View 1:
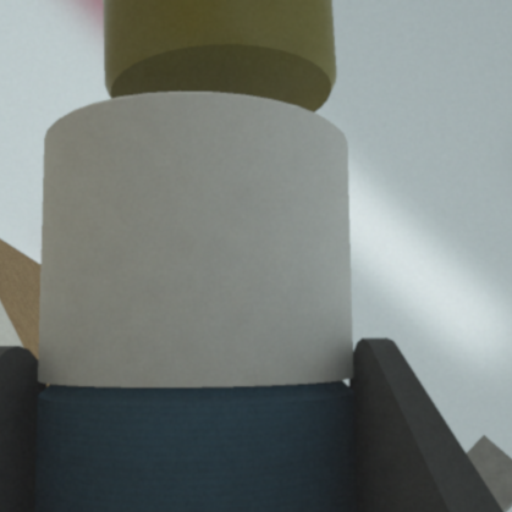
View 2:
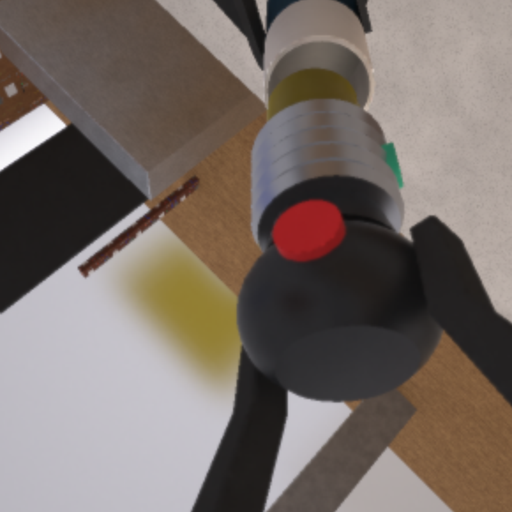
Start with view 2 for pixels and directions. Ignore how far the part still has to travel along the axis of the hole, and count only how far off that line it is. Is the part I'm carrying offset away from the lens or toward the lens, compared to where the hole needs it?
It's offset away from the lens.

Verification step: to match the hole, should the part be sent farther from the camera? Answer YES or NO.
NO

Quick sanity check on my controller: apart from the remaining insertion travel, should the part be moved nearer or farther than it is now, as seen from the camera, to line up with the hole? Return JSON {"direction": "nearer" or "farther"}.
{"direction": "nearer"}

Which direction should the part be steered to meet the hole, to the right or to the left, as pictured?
It should be steered to the right.

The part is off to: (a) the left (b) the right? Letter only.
a

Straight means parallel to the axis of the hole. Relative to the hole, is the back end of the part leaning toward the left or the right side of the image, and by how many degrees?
Toward the right side, 2 degrees
